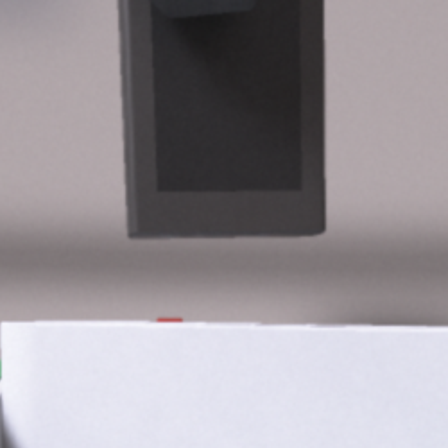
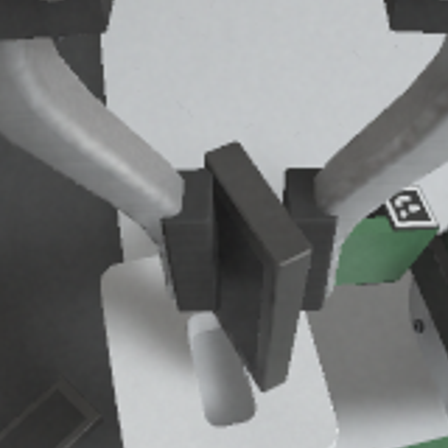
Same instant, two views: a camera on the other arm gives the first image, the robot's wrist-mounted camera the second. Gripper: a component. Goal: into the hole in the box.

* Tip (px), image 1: (226, 236)
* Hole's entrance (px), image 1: (234, 324)
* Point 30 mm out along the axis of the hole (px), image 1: (239, 88)
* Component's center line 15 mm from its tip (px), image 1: (223, 109)
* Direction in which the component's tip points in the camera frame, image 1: [0.03, 0.99, 0.15]
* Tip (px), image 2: (247, 342)
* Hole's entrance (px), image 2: (220, 366)
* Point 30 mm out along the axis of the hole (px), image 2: (212, 302)
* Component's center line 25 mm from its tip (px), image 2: (250, 286)
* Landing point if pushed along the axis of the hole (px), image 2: (248, 363)
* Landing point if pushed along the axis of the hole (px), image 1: (224, 325)

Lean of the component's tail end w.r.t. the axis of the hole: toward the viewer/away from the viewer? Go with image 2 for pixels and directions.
Toward

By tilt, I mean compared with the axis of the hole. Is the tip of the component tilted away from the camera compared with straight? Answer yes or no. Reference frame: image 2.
yes

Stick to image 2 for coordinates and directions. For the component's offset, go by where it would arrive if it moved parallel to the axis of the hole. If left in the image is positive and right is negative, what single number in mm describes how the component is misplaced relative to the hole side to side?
-6.5 mm

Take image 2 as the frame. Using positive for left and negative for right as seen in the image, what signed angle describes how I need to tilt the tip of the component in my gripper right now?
-2°

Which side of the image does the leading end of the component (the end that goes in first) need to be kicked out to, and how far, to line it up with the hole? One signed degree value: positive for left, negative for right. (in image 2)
-2°

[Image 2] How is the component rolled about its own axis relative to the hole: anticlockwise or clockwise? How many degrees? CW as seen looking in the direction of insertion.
Anticlockwise, 17°

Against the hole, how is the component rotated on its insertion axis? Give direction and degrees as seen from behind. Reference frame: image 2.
Anticlockwise 17°

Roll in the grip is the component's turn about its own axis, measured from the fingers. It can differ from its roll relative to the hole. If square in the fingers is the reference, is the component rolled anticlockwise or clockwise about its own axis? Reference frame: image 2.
Anticlockwise

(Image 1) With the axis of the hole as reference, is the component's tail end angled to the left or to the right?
Left
